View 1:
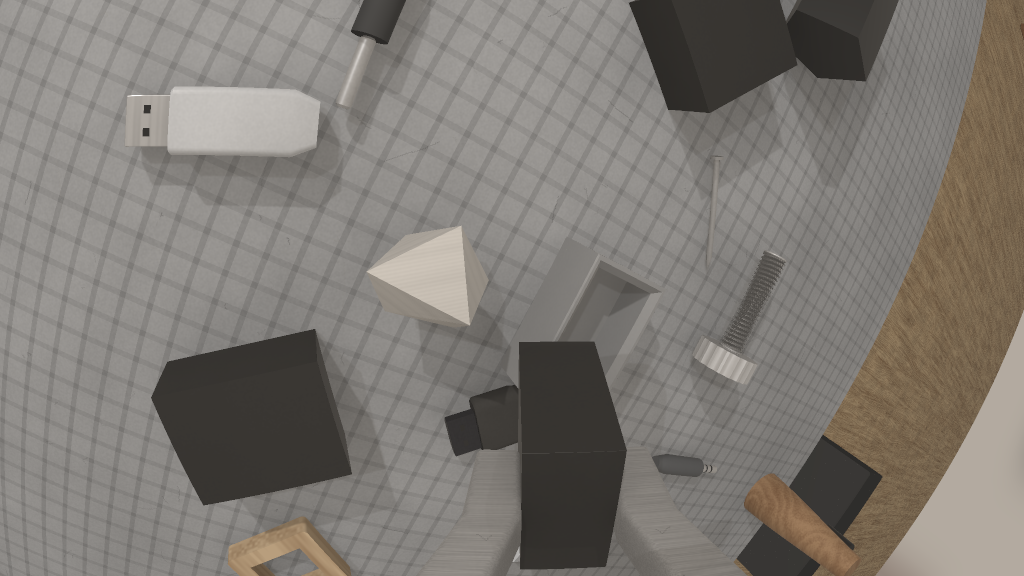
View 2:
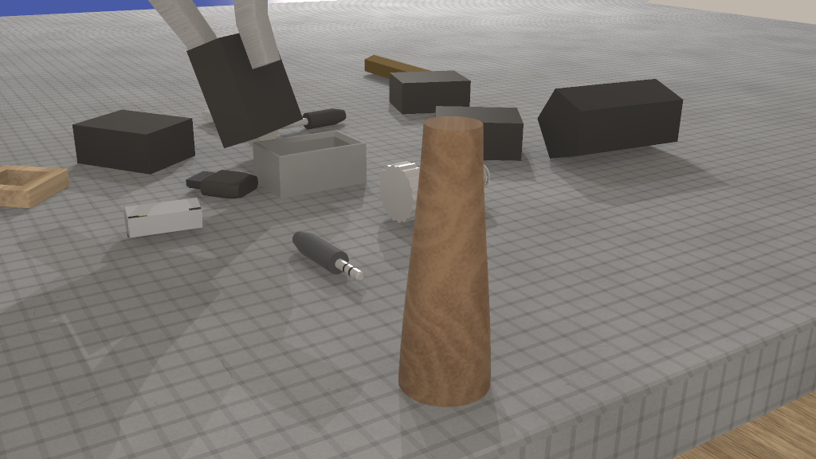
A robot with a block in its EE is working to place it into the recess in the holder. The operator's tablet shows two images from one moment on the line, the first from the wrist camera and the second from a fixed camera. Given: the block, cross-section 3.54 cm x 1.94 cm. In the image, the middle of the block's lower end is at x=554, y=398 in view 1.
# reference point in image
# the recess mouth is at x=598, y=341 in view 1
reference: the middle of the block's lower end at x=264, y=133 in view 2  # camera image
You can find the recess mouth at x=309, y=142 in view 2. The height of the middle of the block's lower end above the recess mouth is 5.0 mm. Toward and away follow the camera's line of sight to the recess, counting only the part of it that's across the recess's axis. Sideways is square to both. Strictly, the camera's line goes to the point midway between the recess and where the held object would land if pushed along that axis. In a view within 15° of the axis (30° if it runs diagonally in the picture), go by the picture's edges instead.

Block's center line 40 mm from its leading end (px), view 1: x=567, y=504
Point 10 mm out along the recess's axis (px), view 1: x=617, y=356
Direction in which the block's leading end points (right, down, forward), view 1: [0.00, -0.36, 0.93]
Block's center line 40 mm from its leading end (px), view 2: x=232, y=46
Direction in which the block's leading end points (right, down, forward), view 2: [0.32, 0.92, 0.21]
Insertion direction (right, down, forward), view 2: [-0.01, 0.93, 0.36]
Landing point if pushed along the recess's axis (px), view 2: x=265, y=144
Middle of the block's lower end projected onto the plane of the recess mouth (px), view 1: x=546, y=390

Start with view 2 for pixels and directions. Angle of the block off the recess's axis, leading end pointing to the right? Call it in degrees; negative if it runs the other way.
+18

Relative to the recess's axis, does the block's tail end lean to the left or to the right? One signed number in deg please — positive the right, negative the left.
-18

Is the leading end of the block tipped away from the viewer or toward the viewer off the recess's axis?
Toward

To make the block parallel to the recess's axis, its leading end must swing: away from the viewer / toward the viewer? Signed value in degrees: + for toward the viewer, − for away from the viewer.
-11

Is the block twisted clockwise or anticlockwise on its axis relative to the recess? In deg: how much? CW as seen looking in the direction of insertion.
Anticlockwise, 29°

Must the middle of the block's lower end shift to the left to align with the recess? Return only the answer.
No

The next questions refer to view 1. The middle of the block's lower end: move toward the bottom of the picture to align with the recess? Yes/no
No

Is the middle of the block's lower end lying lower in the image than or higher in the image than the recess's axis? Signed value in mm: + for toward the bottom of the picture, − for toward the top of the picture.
+20

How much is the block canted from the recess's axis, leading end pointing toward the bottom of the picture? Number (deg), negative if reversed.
-17

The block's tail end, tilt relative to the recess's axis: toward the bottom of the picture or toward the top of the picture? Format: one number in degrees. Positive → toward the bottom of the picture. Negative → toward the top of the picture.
+17
